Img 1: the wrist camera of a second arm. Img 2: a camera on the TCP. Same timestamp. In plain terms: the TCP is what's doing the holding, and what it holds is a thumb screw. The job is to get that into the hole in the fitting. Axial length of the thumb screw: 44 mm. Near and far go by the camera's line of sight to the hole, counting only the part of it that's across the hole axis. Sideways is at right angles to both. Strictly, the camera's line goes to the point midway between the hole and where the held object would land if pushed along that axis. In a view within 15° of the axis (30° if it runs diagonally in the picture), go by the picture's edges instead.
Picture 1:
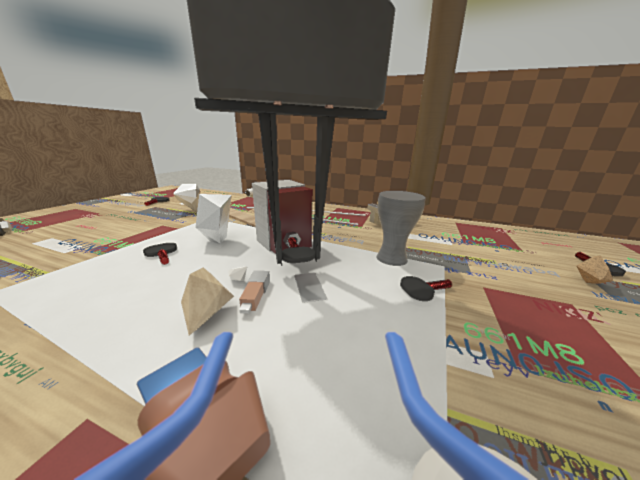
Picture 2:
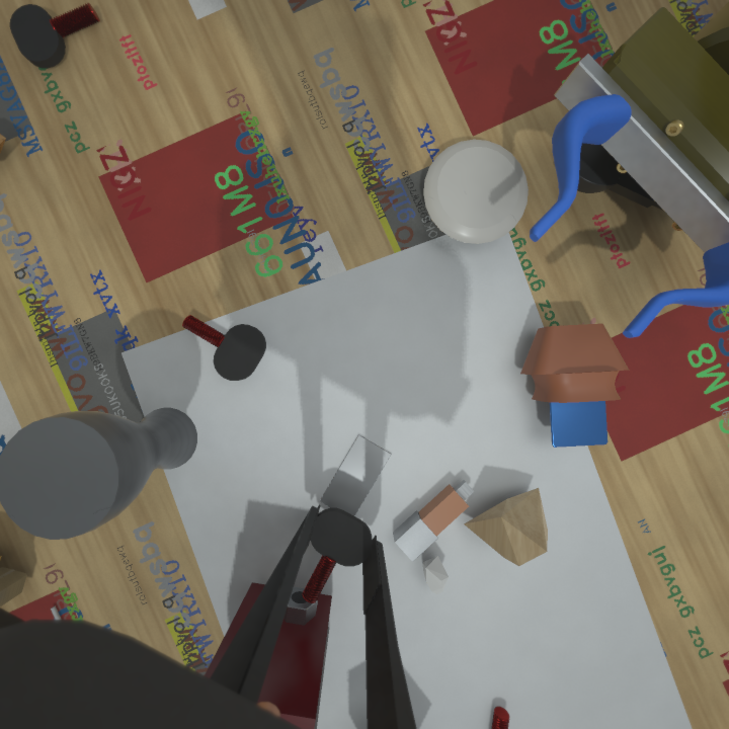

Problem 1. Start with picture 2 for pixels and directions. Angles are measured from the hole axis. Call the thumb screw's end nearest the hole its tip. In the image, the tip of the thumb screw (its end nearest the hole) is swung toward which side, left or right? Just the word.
left
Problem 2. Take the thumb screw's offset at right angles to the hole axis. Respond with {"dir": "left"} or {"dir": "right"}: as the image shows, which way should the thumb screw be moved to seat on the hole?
{"dir": "left"}
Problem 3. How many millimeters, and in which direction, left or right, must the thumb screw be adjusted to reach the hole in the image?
4.1 mm, left
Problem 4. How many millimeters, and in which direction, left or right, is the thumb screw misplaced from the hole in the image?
4.1 mm, right
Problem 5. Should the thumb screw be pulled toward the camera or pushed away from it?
pushed
